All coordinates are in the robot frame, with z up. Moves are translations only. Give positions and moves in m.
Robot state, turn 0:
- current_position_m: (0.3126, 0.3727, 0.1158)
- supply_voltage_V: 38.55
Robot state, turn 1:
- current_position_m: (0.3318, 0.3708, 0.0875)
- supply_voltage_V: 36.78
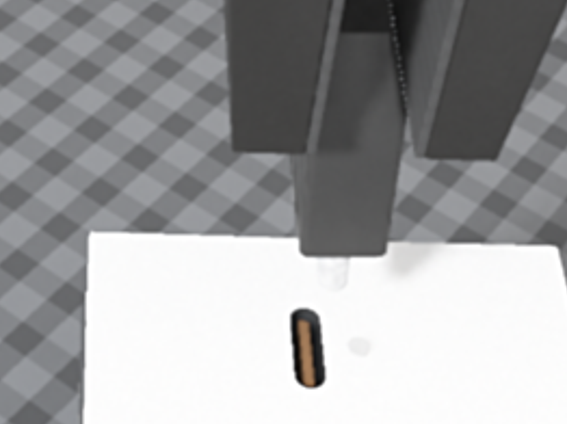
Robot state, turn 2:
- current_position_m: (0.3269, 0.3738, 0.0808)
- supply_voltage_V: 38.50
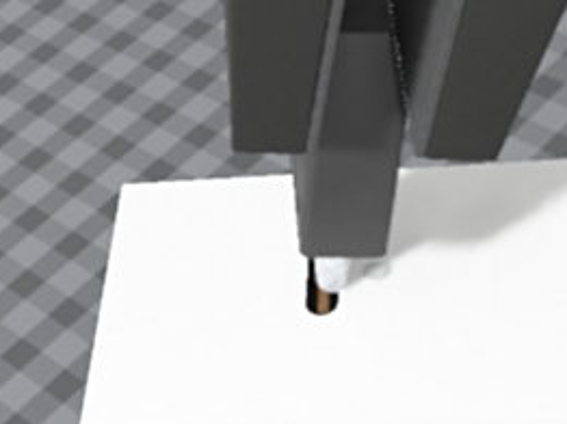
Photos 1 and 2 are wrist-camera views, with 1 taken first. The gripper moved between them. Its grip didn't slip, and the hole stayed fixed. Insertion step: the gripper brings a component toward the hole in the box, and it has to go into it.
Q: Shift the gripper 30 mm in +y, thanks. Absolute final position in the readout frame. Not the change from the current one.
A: (0.3269, 0.4038, 0.0808)
